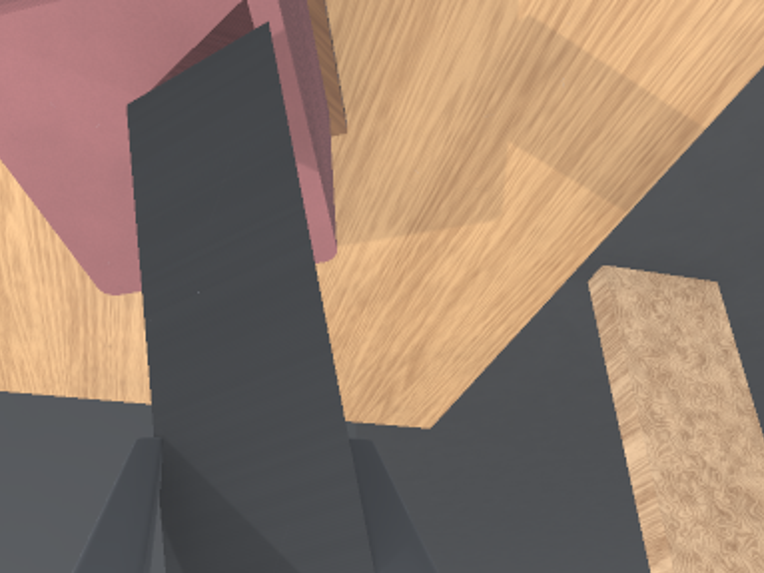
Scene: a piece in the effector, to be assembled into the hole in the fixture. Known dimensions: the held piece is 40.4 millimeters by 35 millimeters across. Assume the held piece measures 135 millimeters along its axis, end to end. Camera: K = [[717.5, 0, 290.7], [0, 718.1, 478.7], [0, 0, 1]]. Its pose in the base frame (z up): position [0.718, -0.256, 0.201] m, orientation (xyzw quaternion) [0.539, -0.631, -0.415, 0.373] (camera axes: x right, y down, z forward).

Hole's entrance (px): (223, 84)
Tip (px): (220, 100)
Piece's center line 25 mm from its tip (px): (231, 176)
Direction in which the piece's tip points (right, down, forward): [-0.14, -0.92, 0.36]
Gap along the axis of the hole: 7.2 mm
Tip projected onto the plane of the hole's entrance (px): (220, 79)
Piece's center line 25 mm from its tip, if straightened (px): (218, 176)

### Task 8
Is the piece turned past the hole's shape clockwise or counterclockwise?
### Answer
clockwise

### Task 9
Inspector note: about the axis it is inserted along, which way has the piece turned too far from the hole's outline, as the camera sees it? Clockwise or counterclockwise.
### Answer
clockwise

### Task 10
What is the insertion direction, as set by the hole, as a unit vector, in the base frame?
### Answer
[0.00, 0.00, -1.00]

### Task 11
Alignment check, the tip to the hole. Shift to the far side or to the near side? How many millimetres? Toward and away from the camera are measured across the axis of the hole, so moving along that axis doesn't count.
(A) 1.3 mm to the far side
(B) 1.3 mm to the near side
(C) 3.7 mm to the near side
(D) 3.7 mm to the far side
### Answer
A

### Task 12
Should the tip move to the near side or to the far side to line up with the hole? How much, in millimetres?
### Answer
1.3 mm to the far side

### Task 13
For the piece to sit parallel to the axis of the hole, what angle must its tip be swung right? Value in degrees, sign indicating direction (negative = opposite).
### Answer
7

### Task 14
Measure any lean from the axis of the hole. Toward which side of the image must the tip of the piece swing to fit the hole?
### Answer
Right

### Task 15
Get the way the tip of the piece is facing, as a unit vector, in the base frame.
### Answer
[0.03, 0.12, -0.99]
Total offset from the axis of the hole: 1.5 mm
